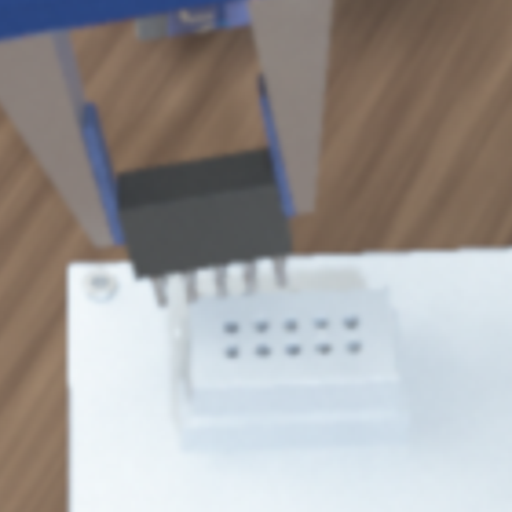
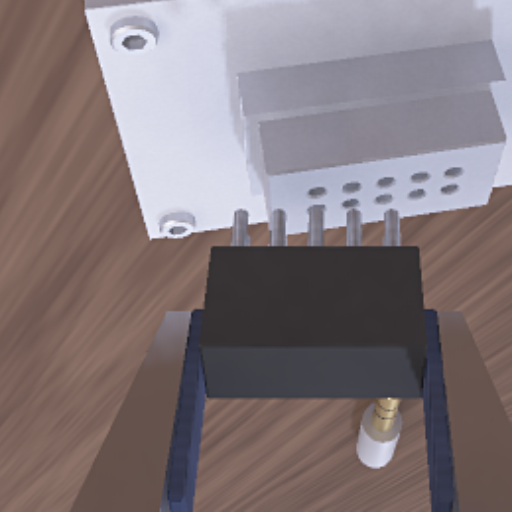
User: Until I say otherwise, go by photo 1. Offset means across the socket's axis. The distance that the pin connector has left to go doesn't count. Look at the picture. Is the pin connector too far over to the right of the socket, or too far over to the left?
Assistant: left
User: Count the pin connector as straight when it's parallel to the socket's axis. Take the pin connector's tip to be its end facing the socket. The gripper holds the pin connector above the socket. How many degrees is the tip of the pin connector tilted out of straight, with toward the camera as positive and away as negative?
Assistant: +13.3°
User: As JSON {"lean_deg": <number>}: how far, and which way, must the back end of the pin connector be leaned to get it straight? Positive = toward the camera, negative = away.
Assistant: {"lean_deg": 13.3}
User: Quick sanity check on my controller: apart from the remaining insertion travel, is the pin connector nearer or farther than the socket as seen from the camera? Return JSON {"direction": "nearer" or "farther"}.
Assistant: {"direction": "farther"}
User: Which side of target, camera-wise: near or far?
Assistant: Far.
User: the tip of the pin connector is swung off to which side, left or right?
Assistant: right
